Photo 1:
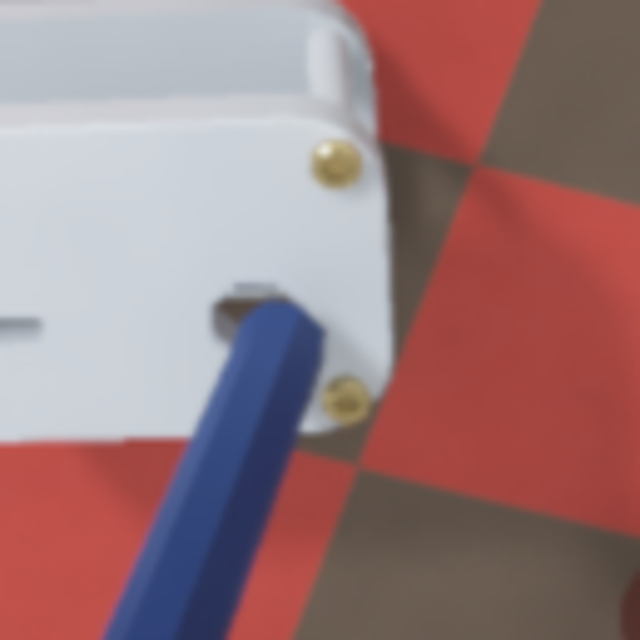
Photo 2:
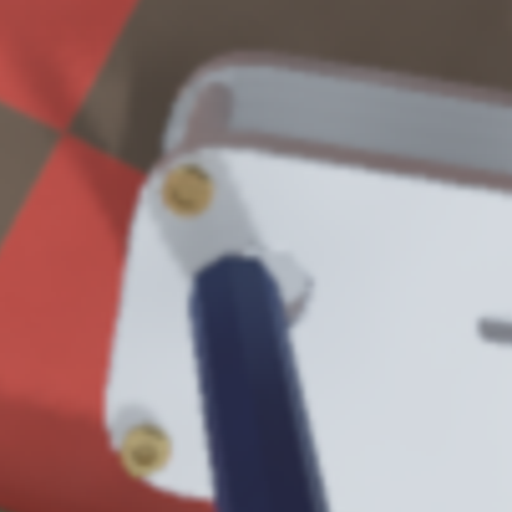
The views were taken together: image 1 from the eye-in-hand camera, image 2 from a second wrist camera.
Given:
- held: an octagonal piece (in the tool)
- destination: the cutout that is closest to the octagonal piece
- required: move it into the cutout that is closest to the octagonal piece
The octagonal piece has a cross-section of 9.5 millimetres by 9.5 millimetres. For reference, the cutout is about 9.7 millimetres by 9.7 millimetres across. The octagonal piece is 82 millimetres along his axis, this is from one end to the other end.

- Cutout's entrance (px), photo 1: (255, 322)
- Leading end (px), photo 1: (285, 338)
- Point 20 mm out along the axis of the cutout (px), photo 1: (254, 441)
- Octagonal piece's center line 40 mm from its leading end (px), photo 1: (192, 572)
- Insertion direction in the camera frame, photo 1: [0.04, -0.37, 0.93]
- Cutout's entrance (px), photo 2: (263, 291)
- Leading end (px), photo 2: (232, 291)
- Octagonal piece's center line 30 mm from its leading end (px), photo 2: (265, 471)
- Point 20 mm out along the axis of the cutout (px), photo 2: (246, 383)
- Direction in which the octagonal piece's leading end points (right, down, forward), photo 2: [-0.22, -0.35, 0.91]
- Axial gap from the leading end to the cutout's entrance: 2 mm
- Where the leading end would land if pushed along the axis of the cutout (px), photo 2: (234, 282)
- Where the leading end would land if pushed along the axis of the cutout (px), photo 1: (284, 326)

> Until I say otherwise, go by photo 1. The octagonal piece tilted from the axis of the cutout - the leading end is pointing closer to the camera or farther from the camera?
Farther

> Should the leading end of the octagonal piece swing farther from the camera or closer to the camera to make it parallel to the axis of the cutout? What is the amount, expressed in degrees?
Closer, 5 degrees

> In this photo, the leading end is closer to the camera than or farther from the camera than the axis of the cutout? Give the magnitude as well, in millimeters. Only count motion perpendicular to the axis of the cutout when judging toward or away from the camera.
0 mm

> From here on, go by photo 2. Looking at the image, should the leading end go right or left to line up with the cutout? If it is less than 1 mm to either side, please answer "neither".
Right

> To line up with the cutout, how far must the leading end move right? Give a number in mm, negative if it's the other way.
3
